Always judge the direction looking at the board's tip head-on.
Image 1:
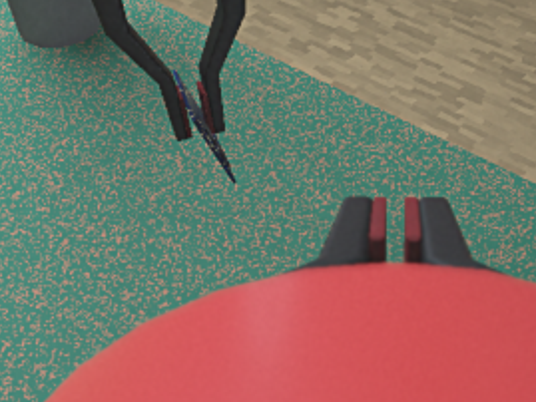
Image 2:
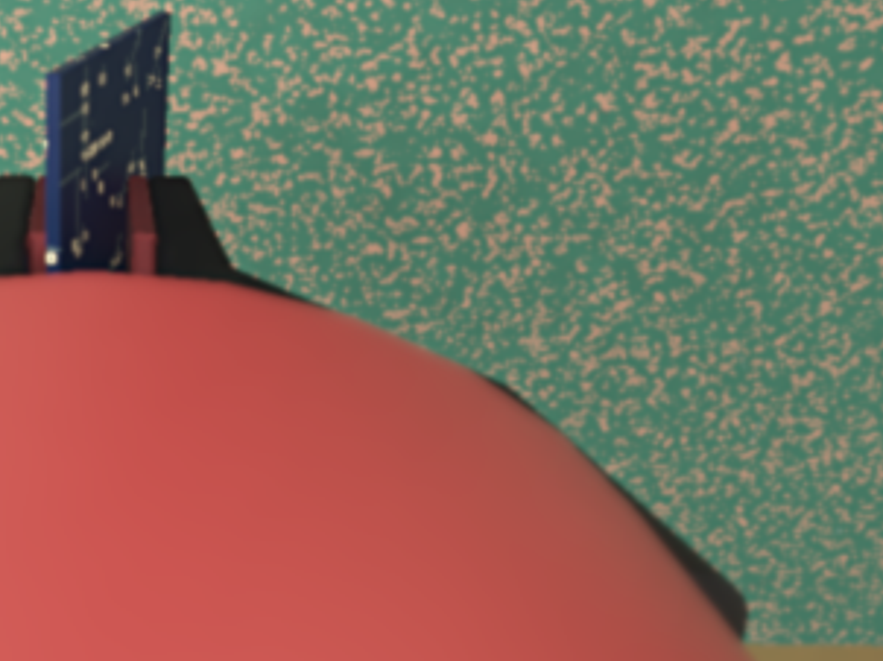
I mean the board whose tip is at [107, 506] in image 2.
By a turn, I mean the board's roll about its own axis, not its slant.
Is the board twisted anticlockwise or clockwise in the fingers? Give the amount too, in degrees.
20° anticlockwise
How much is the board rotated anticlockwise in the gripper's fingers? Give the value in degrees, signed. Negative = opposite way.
20
